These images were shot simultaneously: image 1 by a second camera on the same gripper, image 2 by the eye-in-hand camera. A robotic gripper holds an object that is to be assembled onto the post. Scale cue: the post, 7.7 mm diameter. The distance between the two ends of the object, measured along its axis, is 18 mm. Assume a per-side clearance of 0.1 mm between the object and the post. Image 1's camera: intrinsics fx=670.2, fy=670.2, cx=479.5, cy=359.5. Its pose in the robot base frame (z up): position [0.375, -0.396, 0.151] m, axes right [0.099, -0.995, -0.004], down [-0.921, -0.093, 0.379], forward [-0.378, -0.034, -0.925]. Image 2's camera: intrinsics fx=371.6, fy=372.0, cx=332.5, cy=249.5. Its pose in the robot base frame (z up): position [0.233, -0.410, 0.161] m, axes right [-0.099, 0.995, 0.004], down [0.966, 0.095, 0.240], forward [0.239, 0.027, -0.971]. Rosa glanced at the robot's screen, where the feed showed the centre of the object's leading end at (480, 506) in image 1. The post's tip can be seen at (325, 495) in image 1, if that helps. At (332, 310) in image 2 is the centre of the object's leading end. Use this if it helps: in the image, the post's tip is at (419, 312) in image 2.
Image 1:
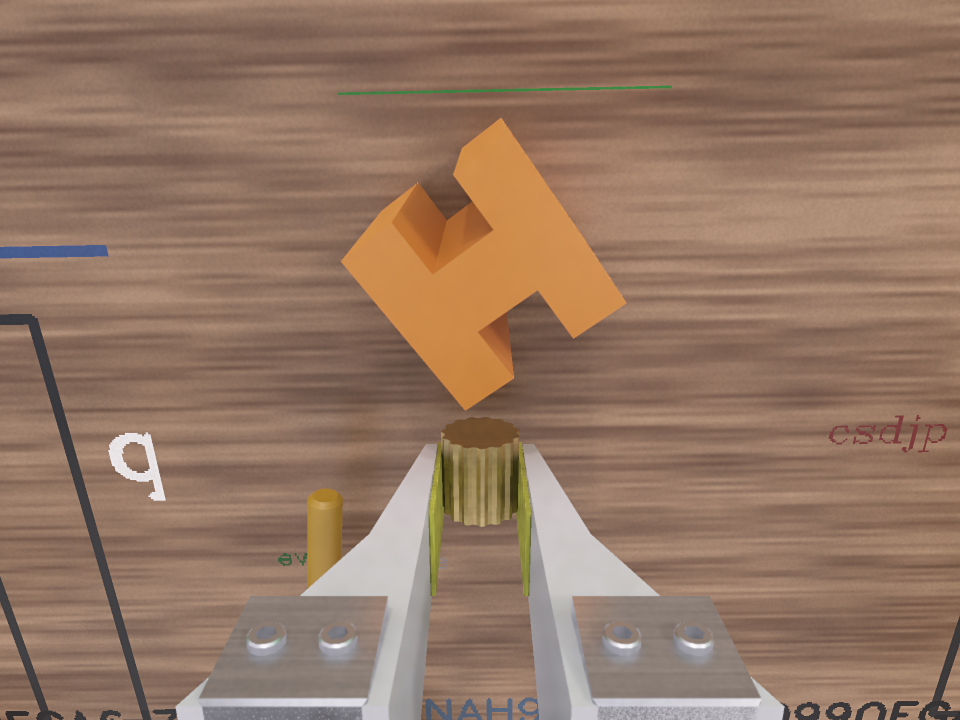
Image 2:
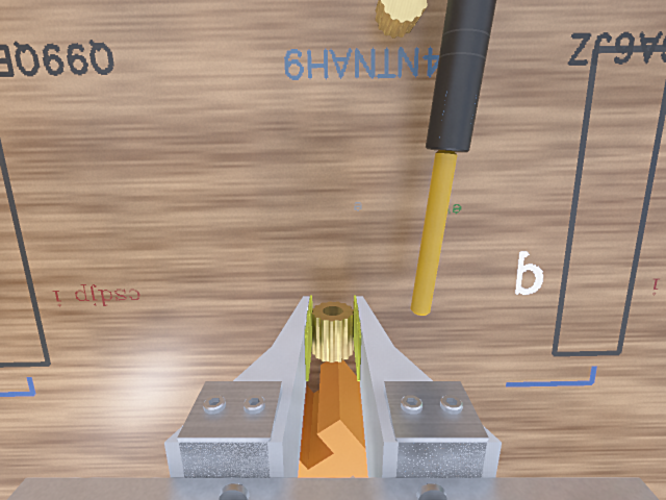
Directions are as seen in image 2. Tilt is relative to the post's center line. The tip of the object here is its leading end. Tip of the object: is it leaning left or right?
Left.

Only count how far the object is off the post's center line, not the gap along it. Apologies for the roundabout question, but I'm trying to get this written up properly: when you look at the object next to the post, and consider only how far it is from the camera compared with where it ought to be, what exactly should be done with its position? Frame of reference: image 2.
Move it farther from the camera

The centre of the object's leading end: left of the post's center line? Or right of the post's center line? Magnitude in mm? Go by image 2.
Left, 33 mm

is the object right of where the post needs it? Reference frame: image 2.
no

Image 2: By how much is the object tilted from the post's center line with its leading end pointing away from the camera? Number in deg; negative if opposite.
-5

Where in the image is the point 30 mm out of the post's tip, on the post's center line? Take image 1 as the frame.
(326, 371)

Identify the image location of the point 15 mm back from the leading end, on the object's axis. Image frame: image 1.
(480, 443)

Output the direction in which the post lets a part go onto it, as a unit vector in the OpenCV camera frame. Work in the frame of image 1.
[-0.10, 0.92, 0.38]

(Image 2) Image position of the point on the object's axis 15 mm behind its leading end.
(332, 344)

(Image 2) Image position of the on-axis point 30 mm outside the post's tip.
(408, 380)

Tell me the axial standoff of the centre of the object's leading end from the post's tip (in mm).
2 mm

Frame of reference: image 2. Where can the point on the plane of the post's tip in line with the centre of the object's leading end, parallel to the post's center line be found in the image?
(333, 306)

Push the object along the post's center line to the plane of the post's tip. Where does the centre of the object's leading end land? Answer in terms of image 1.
(479, 512)
